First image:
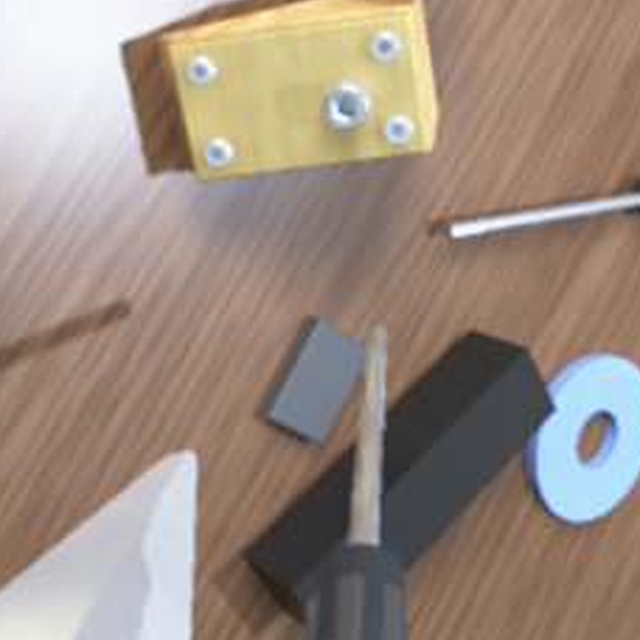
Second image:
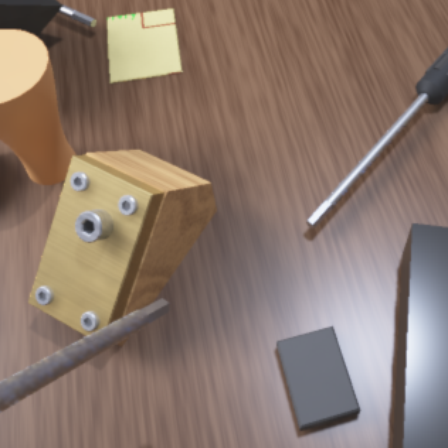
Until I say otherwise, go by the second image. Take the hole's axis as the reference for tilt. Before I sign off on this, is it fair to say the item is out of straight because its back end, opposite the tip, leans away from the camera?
No
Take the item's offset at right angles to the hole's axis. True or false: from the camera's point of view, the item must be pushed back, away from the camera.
True
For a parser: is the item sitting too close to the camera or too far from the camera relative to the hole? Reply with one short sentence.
It is too close to the camera.
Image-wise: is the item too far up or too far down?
Too far down
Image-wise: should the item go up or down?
Up
